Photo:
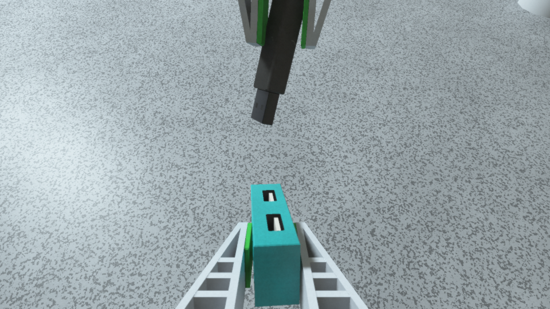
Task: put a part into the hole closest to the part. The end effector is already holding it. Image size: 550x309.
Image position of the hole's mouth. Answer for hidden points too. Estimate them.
(269, 195)

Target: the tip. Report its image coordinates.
(261, 121)

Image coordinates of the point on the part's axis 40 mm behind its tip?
(285, 14)

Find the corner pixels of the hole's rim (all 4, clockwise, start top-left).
(262, 190), (274, 189), (277, 201), (263, 201)

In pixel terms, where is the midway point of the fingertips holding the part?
(282, 46)

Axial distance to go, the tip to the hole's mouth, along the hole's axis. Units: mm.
31 mm

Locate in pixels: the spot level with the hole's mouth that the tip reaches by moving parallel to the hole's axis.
(262, 195)

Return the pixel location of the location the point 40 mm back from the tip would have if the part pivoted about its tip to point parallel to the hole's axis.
(259, 10)

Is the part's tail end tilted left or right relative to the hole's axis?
Right

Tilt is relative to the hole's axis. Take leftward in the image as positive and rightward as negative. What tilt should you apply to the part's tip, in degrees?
-14°

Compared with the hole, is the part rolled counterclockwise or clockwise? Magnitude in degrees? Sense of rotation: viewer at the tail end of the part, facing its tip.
Counterclockwise, 20°

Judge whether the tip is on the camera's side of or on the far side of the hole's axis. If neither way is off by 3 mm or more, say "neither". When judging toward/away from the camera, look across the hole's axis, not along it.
neither

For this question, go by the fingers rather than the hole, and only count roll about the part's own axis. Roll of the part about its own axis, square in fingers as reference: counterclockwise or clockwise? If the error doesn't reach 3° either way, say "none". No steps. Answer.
Counterclockwise

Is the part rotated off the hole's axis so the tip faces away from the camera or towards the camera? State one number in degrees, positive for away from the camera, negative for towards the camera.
-1

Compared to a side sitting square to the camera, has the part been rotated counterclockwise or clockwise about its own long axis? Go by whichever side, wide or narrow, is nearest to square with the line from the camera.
Counterclockwise
